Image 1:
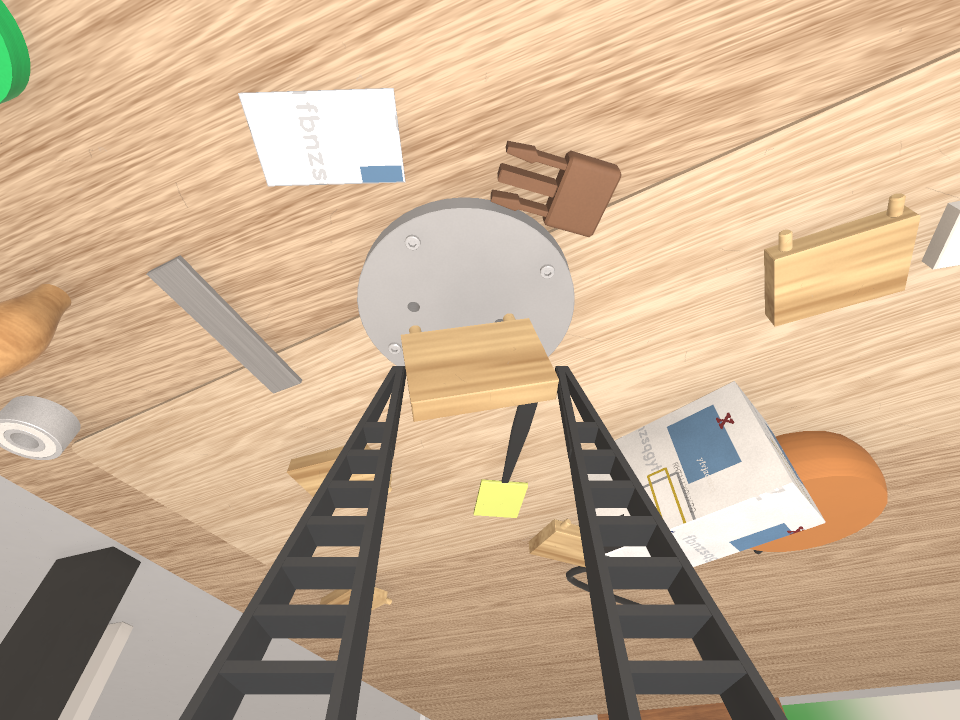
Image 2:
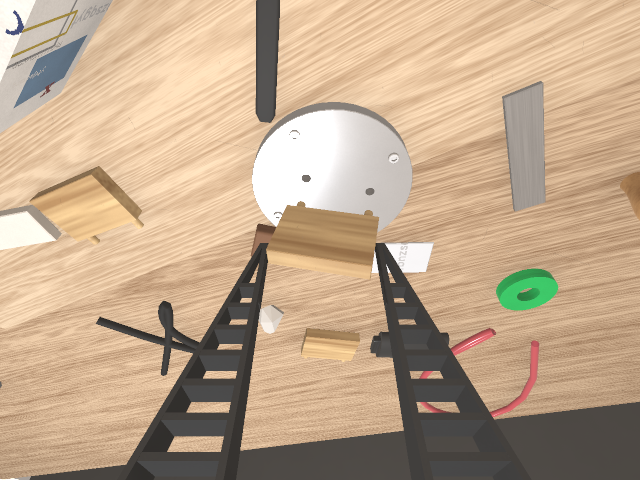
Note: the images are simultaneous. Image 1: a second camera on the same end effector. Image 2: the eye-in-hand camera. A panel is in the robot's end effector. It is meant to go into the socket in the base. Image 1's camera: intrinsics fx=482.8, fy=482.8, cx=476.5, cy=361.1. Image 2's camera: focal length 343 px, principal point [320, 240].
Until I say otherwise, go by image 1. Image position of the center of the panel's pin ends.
[462, 323]
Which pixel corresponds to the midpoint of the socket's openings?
[457, 315]
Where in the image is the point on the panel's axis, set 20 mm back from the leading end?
[472, 355]
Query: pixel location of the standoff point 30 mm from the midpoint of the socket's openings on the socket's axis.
[455, 361]
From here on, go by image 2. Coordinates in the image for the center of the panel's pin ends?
[334, 208]
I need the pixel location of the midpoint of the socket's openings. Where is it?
[338, 185]
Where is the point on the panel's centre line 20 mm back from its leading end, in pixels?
[327, 231]
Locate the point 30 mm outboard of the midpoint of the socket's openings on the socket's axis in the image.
[340, 218]
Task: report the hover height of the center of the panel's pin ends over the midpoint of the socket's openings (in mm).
13.7 mm
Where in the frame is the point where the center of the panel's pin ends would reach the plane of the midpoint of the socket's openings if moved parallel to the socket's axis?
[334, 194]
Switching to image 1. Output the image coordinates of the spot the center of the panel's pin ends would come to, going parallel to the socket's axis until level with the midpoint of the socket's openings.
[462, 303]
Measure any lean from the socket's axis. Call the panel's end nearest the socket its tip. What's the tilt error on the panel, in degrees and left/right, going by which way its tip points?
12° left
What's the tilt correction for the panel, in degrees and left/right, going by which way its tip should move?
12° right
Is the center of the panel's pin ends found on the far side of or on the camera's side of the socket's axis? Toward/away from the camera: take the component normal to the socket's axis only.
Camera's side
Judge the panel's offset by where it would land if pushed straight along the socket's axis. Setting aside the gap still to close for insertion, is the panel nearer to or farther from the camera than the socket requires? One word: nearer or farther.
nearer
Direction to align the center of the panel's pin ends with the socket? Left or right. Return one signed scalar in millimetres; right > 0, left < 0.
-2.1
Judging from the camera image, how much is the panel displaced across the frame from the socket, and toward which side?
2.1 mm toward the right
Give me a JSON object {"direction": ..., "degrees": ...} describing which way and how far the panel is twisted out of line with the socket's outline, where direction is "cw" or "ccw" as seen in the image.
{"direction": "ccw", "degrees": 14}
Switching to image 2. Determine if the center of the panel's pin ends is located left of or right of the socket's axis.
Left
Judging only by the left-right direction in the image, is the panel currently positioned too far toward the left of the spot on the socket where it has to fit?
Yes
